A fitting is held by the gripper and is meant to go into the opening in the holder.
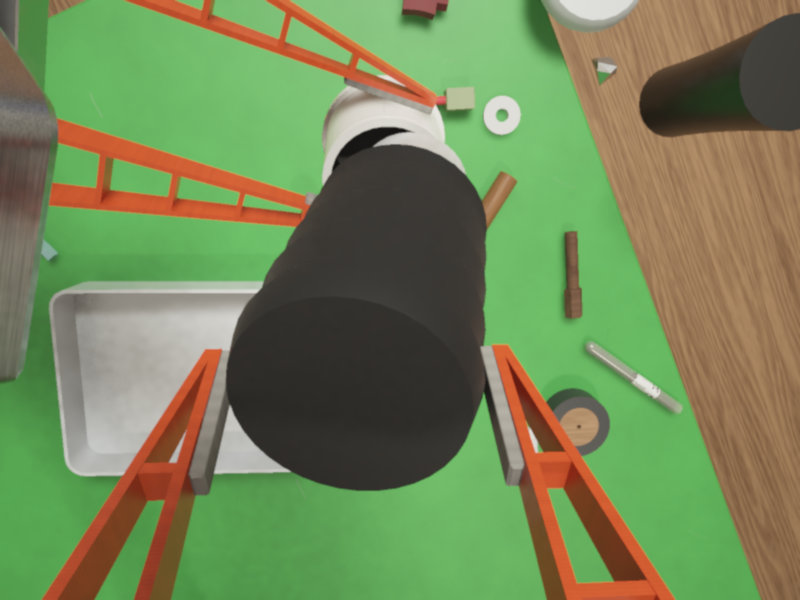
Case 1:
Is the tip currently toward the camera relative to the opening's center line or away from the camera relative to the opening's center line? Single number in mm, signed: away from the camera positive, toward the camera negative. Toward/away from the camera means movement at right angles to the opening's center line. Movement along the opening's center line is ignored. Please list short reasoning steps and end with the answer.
Tip at (412, 186), opening at (387, 181)
Gap along the axis ≈ 3.2 mm
Pushed straight in, it lands at (411, 181)
Its miss has a component of 3.4 px away from the camera
Scale that way ≈ 3.15 px/mm
Offset = 3.4 / 3.15 = 1.1 mm
So: 1.1

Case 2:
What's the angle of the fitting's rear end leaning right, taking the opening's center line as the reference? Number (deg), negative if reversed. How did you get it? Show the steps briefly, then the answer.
Tip at (412, 186)
50 mm back along its center line: (387, 268)
If it were straight, that would be at (429, 285)
The difference has a component of 38.7 px left
At about 4.54 px/mm, that's 38.7 / 4.54 = 8.5 mm
Its rear end leans asin(8.5 / 50) = 10° that way, so its tip points right
So: -10

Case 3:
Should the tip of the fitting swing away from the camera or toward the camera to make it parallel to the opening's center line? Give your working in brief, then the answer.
Tip at (412, 186)
50 mm back along its center line: (387, 268)
If it were straight, that would be at (429, 285)
The difference has a component of 19.7 px toward the camera
At about 3.75 px/mm, that's 19.7 / 3.75 = 5.3 mm
Its rear end leans asin(5.3 / 50) = 6° that way, so its tip points away from the camera
So: toward

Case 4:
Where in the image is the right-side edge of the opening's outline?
(443, 173)

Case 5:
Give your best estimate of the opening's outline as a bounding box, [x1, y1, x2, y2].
[330, 126, 443, 230]

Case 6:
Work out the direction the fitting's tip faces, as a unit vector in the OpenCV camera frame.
[0.12, -0.52, 0.85]
